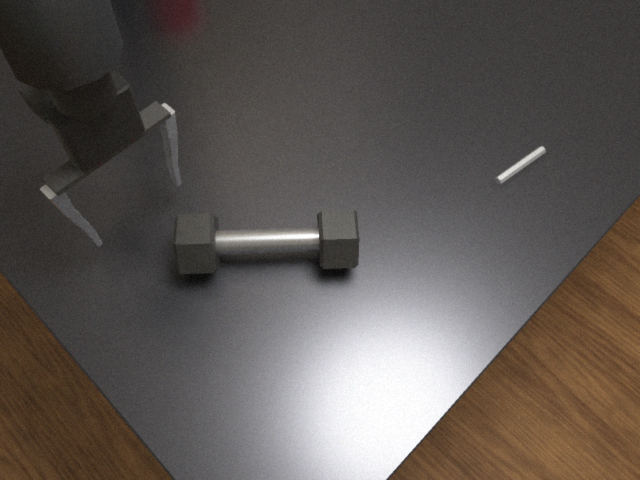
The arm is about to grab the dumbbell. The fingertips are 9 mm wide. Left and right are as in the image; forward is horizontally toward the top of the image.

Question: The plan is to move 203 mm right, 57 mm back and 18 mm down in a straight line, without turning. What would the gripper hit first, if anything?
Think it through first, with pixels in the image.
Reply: Path of the gripper's tip: (138, 211) to (341, 273)
Height above the table: 34 mm to 16 mm
After 76 mm, a finger hits the dumbbell at (177, 266).
Answer: The dumbbell
